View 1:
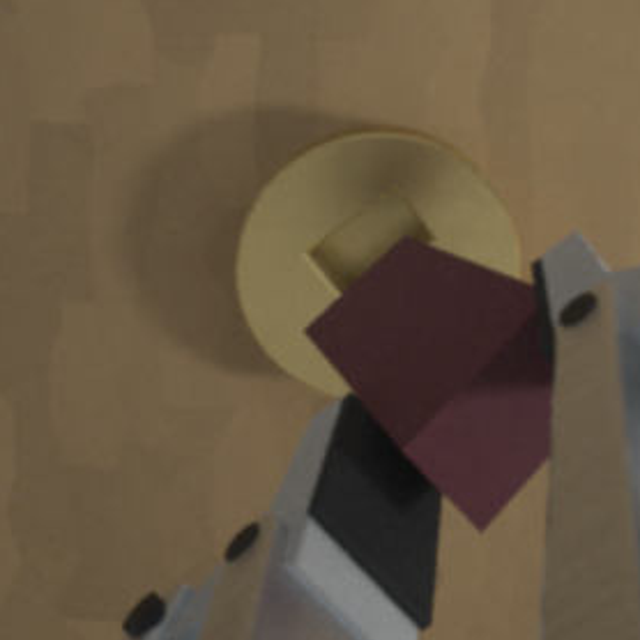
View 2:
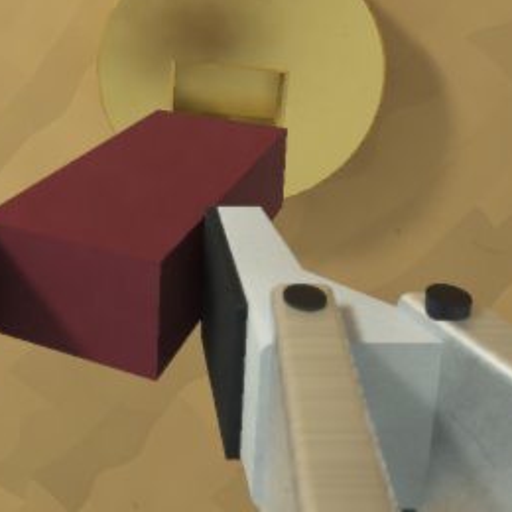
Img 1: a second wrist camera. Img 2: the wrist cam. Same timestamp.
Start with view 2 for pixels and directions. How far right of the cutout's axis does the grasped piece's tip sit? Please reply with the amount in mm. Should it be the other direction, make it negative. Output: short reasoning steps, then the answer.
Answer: Tip at (218, 156), cutout at (227, 100)
Gap along the axis ≈ 42.8 mm
Pushed straight in, it lands at (217, 94)
Its miss has a component of 9.0 px left
Scale that way ≈ 3.98 px/mm
Offset = 9.0 / 3.98 = 2.3 mm
Answer: -2.3
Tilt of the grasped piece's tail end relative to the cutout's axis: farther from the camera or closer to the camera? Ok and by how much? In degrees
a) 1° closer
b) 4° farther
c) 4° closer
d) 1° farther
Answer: c
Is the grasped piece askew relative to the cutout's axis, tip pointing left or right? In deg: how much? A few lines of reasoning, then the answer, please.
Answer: Tip at (218, 156)
50 mm back along its center line: (111, 252)
If it were straight, that would be at (220, 286)
The difference has a component of 108.7 px left
At about 6.93 px/mm, that's 108.7 / 6.93 = 15.7 mm
Its tail end leans asin(15.7 / 50) = 18° that way, so its tip points right
Answer: Right, 18°
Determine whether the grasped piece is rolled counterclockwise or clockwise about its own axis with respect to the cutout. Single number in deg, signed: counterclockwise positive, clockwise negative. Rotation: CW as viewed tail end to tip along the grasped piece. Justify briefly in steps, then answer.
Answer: Across its tip, its midline runs from (156, 146) to (285, 167)
Matched to the cutout, that would run from (156, 143) to (284, 170)
So it's rolled about 3° counterclockwise
Answer: +3
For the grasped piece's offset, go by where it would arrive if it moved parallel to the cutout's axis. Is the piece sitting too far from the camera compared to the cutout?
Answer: No
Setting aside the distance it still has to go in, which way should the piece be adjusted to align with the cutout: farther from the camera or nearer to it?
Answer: Farther
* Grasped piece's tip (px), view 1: (380, 310)
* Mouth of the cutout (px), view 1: (370, 247)
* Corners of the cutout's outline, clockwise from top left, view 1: (306, 254), (395, 190), (433, 240), (346, 303)
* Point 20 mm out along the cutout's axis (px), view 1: (368, 274)
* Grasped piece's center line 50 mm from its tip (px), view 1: (474, 379)
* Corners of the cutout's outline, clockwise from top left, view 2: (175, 64), (285, 73), (278, 136), (170, 125)
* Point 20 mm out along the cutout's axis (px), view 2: (228, 126)
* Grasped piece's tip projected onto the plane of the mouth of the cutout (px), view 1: (381, 245)
